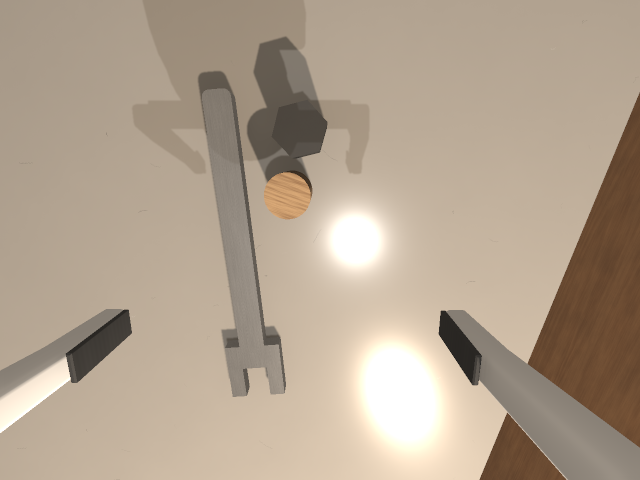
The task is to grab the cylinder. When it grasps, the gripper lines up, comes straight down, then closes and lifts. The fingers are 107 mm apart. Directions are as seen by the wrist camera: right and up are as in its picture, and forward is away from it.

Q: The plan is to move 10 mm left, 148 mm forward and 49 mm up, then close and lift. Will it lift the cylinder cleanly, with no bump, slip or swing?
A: No
